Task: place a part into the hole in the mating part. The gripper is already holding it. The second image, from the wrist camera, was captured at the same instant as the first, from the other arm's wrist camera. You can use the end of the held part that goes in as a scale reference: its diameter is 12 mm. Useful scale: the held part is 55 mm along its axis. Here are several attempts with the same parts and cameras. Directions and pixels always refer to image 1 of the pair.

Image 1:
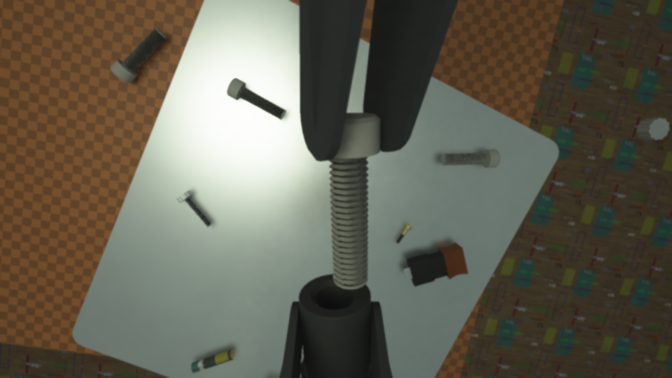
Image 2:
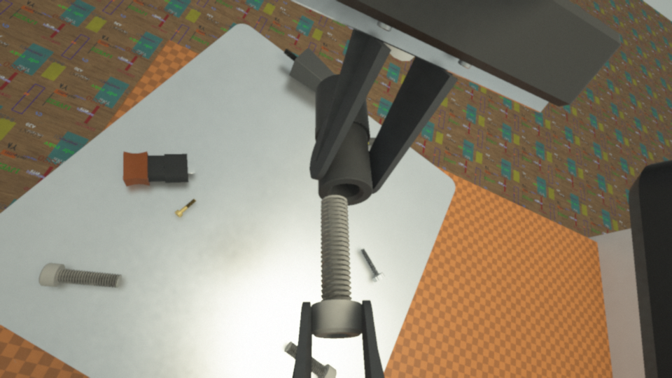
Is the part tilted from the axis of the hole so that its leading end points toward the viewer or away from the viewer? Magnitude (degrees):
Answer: 0°
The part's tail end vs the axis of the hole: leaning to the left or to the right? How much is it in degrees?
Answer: 0°
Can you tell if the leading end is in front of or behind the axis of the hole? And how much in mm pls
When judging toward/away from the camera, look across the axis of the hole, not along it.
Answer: behind, 0.5 mm
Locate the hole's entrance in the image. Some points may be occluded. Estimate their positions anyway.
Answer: (334, 293)
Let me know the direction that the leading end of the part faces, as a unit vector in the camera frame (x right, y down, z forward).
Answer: [0.03, 0.95, 0.32]

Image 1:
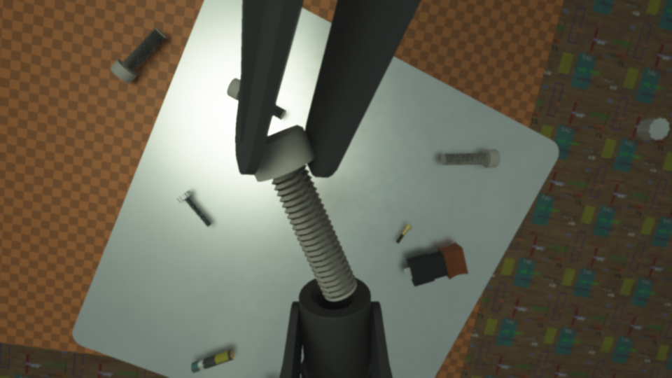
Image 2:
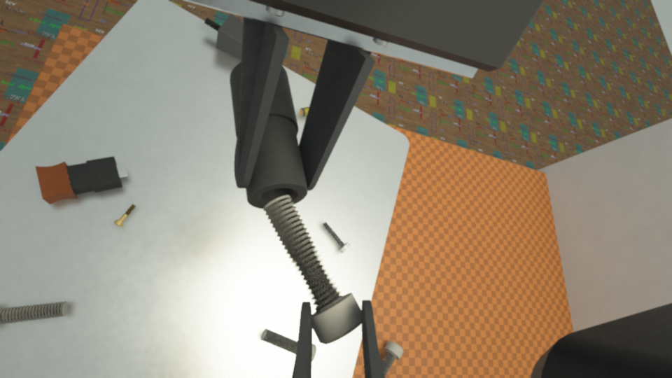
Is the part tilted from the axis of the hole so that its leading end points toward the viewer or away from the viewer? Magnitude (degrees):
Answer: toward, 3°
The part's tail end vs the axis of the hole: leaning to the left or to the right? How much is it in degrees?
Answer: left, 20°
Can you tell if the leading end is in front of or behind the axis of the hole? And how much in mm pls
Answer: in front, 3.1 mm
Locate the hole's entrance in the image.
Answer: (334, 293)
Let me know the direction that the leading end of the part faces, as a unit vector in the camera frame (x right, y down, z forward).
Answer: [0.37, 0.89, 0.26]
